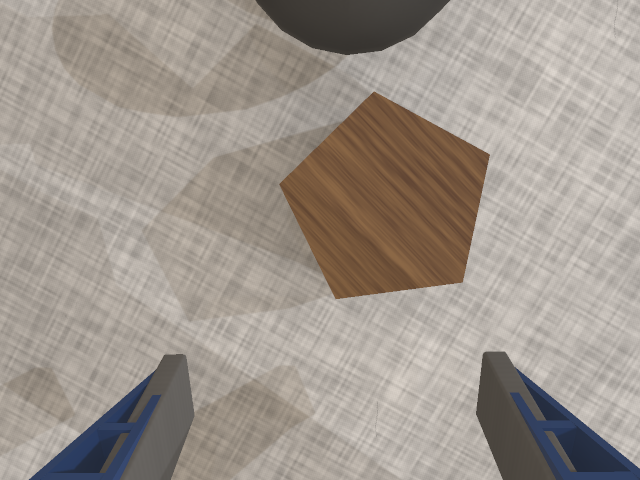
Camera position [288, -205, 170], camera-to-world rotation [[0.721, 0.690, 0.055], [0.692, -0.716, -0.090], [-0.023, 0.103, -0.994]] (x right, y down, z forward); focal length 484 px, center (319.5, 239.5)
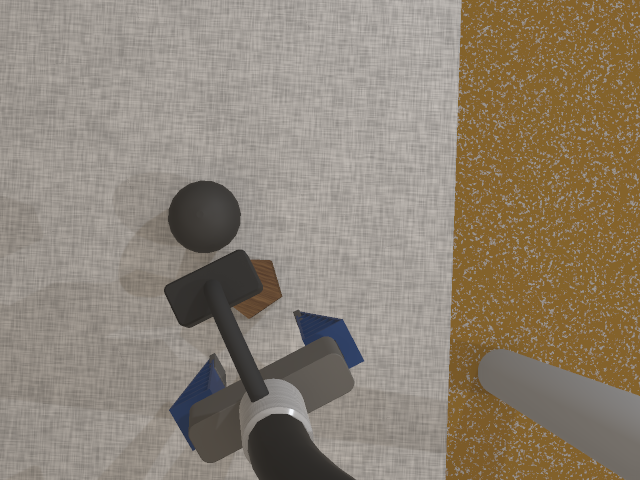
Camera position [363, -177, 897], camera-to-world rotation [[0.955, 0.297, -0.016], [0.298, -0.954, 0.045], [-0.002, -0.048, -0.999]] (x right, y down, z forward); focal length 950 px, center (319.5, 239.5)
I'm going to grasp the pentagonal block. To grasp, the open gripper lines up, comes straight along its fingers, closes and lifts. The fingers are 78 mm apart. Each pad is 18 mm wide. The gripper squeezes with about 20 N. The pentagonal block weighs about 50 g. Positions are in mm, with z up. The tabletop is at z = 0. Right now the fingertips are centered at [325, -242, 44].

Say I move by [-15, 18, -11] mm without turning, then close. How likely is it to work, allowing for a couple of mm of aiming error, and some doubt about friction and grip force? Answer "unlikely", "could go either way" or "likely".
likely

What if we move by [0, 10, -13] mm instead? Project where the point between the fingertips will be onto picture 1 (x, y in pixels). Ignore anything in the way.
[357, 344]
